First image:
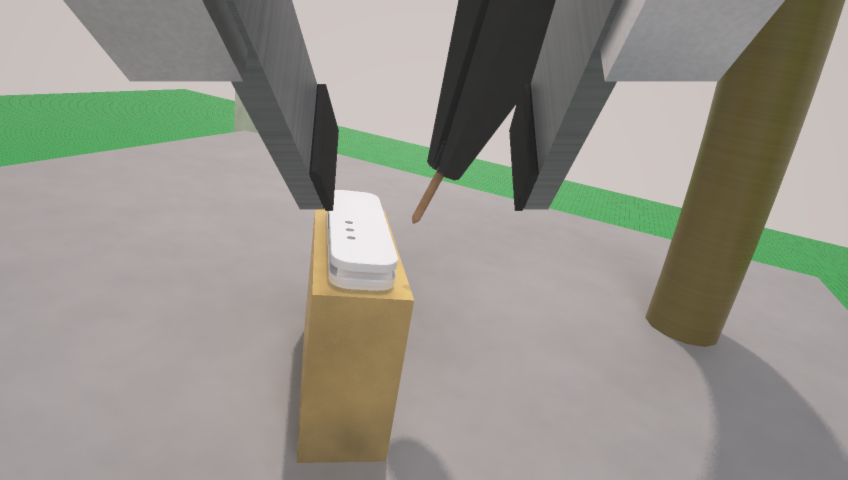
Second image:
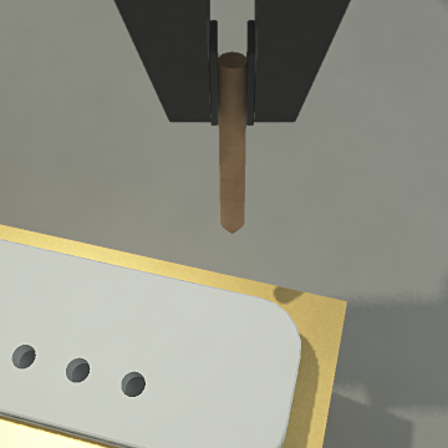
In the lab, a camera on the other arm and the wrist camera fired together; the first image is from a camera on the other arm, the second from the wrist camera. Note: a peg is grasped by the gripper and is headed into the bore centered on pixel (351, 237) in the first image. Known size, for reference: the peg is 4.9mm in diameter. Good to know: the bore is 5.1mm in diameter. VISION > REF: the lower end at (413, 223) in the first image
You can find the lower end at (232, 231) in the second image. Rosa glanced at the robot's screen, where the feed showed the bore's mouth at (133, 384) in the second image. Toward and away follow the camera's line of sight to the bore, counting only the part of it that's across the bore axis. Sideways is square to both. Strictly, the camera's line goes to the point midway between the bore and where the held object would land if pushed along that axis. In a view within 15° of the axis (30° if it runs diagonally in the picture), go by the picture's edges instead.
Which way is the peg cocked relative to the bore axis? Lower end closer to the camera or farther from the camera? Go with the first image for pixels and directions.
Closer

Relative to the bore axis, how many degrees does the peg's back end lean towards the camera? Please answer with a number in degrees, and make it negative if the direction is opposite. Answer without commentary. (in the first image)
-5

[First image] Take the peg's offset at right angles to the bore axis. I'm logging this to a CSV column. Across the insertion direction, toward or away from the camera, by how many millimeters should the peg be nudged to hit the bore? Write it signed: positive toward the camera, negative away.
-9

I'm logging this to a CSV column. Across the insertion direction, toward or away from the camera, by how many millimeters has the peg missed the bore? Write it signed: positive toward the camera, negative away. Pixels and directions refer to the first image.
9

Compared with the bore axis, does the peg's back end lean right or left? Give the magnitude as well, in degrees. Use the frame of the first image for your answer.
Right, 19°
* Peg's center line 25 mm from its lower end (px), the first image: (435, 182)
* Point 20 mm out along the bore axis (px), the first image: (355, 204)
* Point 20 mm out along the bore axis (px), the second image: (114, 363)
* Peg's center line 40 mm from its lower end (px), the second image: (232, 68)
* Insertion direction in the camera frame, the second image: [0.05, 0.48, 0.87]
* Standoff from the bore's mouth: 17 mm
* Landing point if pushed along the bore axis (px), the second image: (236, 260)
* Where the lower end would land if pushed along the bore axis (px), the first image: (408, 252)
